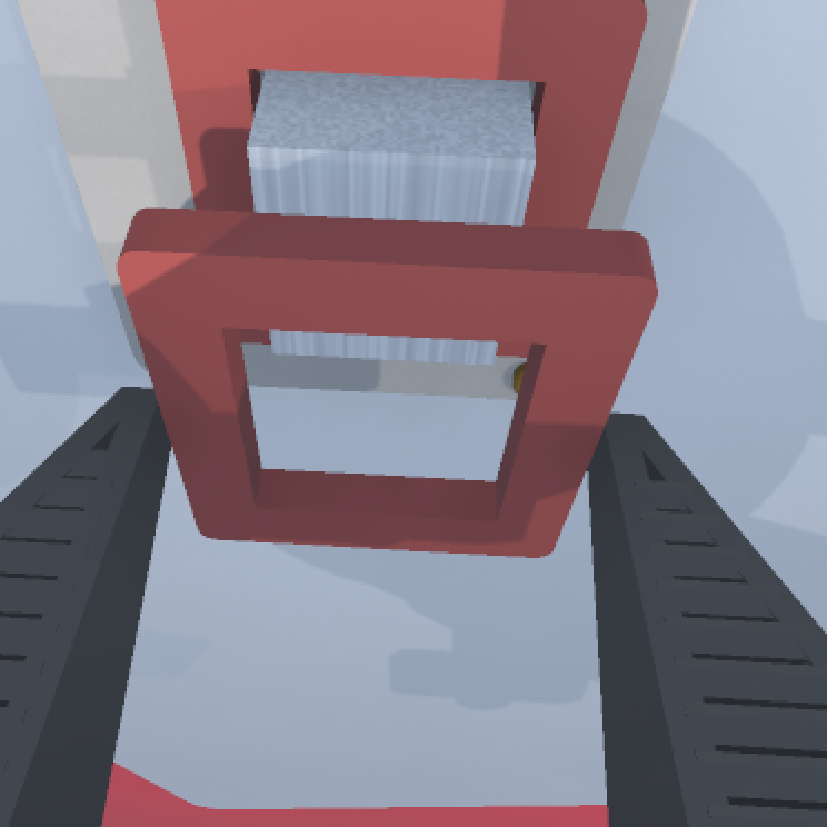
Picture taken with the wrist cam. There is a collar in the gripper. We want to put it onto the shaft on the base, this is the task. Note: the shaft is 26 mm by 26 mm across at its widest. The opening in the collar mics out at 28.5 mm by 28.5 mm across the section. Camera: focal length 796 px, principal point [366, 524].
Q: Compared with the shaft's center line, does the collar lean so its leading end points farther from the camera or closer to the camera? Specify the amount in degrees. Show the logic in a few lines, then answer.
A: Leading end at [381, 395]
10 mm back along its center line: [376, 471]
If it were straight, that would be at [376, 471]
The difference has a component of 0.0 px closer to the camera
At about 5.96 px/mm, that's 0.0 / 5.96 = 0.0 mm
Its back end leans asin(0.0 / 10) = 0° that way
Answer: 0°
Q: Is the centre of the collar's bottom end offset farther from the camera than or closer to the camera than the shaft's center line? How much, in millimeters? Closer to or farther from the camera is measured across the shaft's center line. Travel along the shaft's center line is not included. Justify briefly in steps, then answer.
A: Leading end at [381, 395], shaft at [386, 270]
Gap along the axis ≈ 9.4 mm
Pushed straight on, it lands at [385, 333]
Its miss has a component of 63.0 px farther from the camera
Scale that way ≈ 7.15 px/mm
Offset = 63.0 / 7.15 = 8.8 mm
Answer: Farther, 8.8 mm
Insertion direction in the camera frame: [0.06, -0.84, 0.54]
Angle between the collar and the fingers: 0°
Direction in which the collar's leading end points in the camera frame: [0.06, -0.84, 0.54]
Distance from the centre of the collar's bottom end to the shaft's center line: 8.8 mm
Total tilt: 0°
